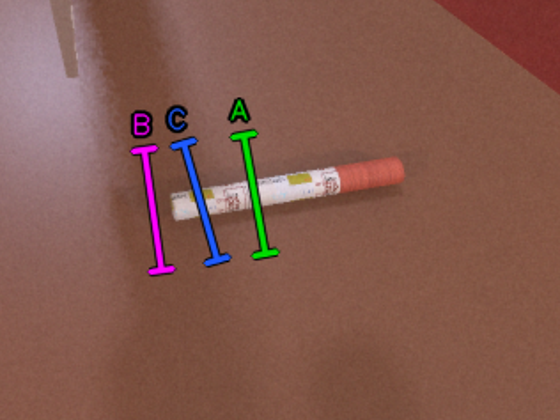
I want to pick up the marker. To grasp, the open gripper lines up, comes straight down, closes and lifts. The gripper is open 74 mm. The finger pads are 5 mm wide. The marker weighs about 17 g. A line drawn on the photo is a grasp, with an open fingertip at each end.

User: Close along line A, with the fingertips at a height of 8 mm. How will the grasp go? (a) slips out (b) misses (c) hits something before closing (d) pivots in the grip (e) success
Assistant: e
